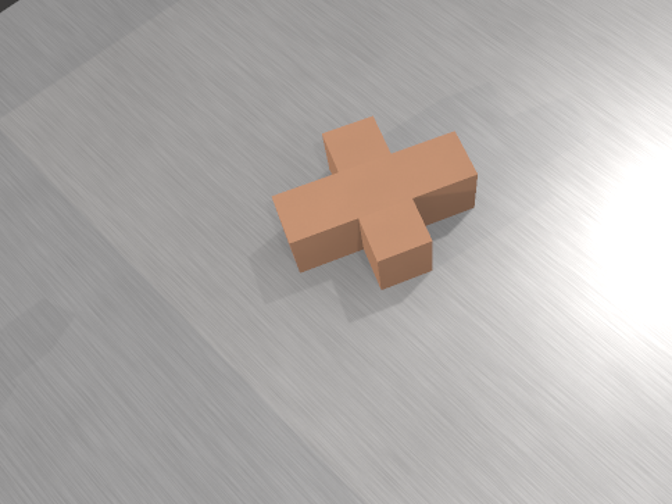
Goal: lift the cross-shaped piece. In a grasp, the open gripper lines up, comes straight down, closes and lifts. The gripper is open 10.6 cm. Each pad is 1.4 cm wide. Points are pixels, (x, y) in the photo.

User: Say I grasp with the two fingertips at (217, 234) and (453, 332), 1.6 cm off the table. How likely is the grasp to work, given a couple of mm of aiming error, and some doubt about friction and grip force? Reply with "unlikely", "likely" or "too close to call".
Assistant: unlikely
